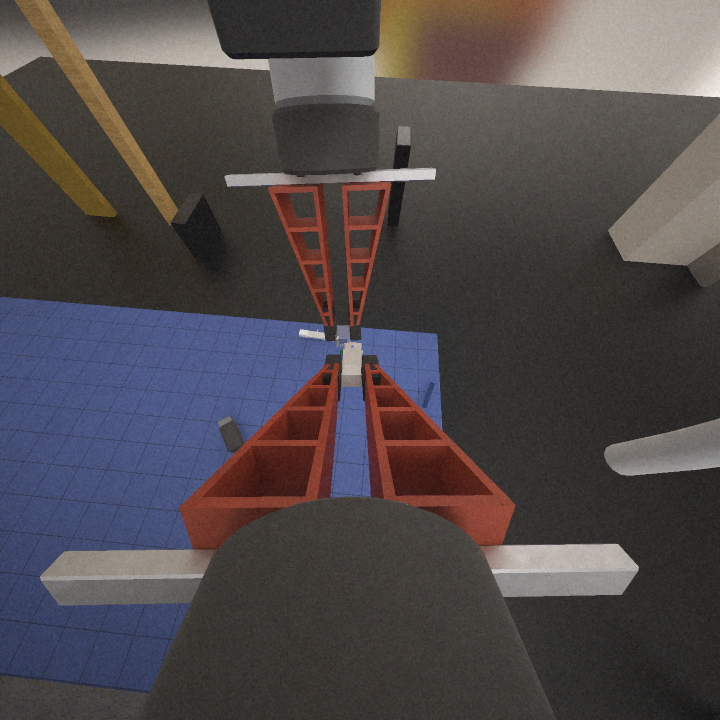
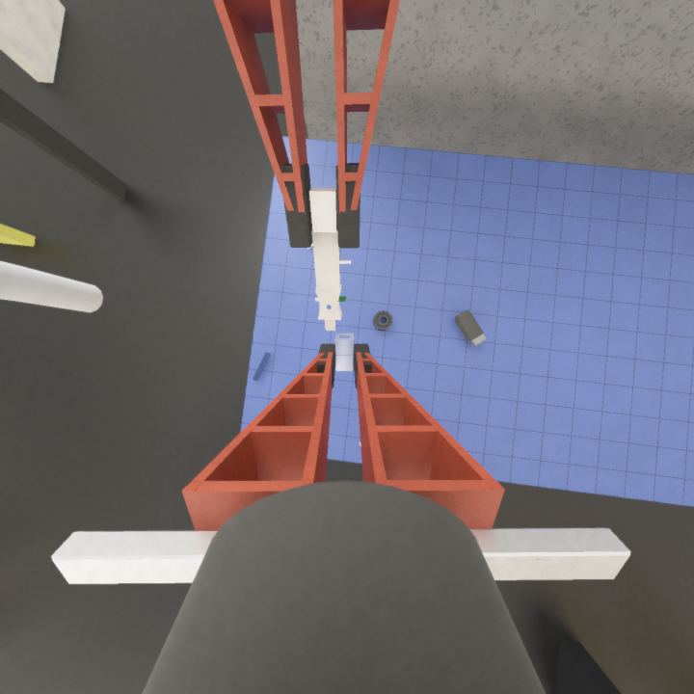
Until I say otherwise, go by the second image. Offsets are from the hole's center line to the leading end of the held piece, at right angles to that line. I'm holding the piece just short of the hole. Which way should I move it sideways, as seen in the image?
Right.

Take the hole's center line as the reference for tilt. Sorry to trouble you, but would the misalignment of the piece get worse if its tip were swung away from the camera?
Yes
